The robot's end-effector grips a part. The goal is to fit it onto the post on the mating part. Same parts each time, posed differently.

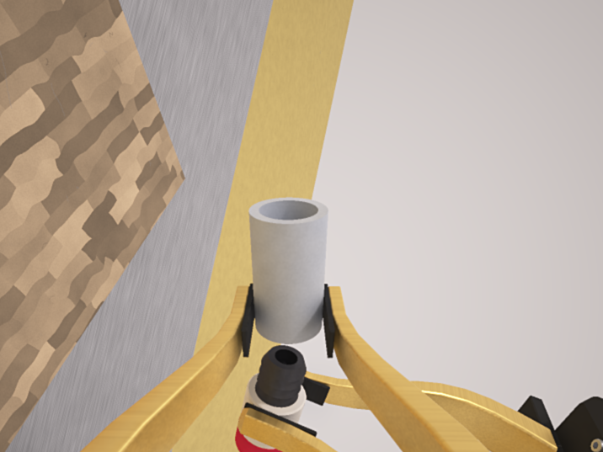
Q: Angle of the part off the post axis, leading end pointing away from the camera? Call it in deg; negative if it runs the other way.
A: 3

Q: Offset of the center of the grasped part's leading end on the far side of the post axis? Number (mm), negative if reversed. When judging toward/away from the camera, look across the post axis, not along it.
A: 1.9

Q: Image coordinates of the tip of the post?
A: (286, 356)

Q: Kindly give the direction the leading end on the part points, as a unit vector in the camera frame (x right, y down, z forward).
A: [0.01, 0.85, 0.53]

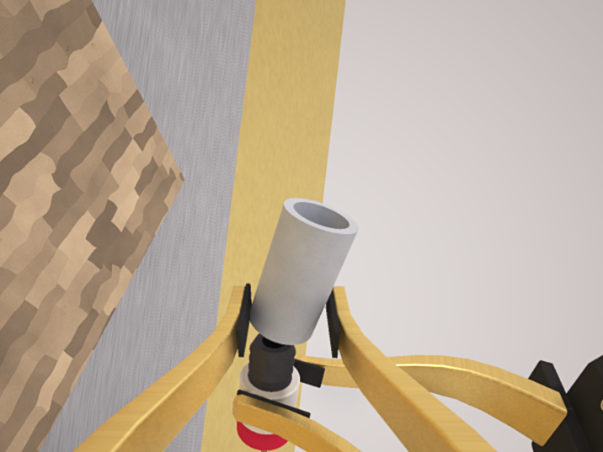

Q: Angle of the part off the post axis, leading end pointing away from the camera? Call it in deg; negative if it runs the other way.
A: 0

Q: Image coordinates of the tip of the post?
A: (273, 340)

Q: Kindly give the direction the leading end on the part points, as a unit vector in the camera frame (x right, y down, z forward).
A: [-0.29, 0.80, 0.52]

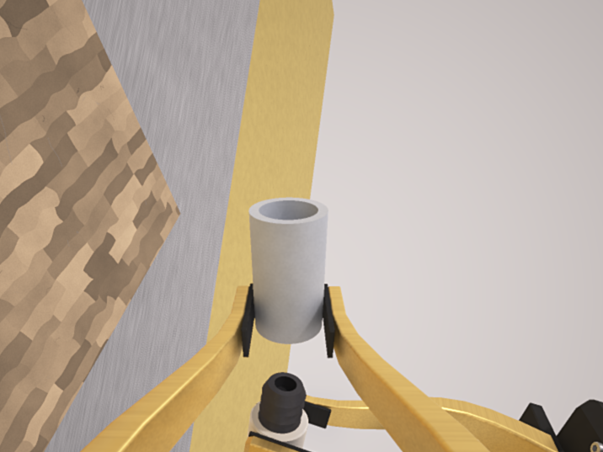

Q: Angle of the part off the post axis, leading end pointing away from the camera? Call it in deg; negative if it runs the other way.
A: 5

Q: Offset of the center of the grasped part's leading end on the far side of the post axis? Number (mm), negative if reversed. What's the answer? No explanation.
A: 1.7

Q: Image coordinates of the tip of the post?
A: (285, 383)

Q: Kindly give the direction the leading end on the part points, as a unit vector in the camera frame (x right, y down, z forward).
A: [0.01, 0.85, 0.53]

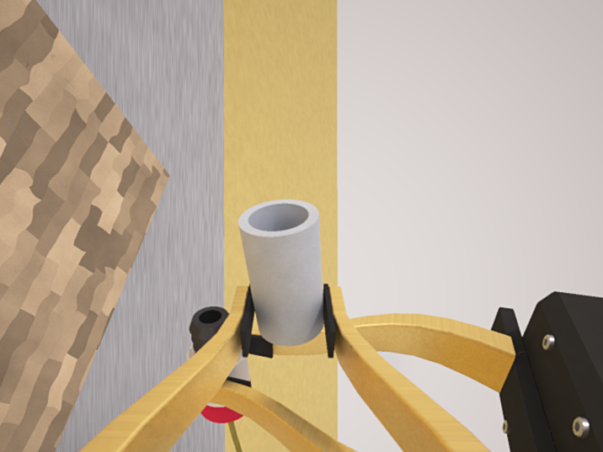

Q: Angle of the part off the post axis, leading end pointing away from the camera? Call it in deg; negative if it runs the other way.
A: 3

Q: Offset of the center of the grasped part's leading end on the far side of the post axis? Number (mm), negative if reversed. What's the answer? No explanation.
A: -11.1

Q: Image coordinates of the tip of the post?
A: (210, 316)

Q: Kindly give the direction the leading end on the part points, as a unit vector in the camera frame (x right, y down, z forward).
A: [0.11, 0.78, 0.61]

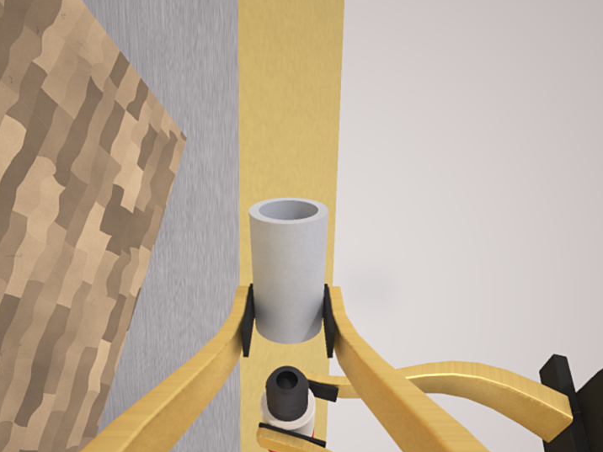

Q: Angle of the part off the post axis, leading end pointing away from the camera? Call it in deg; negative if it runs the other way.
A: -13

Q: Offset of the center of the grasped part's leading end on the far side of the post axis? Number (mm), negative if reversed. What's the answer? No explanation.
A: 5.9

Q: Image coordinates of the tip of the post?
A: (287, 380)

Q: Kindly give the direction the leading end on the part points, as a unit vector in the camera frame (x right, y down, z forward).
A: [0.01, 0.85, 0.53]
